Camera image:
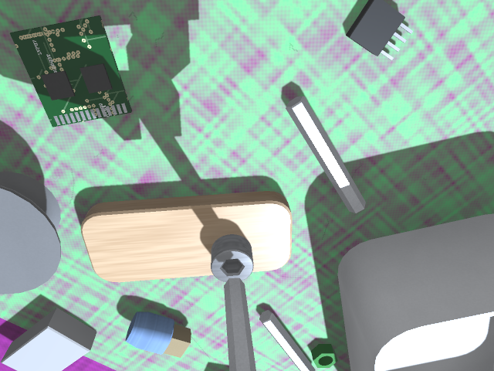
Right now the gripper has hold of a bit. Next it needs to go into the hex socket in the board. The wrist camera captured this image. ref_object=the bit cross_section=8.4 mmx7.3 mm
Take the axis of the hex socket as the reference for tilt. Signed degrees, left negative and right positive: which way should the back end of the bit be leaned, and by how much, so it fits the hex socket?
-2°
